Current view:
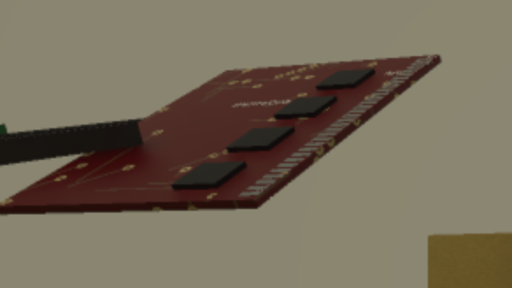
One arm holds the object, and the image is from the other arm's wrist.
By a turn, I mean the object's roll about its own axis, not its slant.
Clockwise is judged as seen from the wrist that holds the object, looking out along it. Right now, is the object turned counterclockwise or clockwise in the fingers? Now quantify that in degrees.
Clockwise, 17°
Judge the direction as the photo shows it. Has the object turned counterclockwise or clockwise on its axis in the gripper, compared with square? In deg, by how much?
Counterclockwise, 17°
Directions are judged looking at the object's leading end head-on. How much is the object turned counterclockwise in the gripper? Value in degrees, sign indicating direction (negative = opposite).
+17
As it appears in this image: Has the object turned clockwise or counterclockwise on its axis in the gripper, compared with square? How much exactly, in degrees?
Counterclockwise, 17°
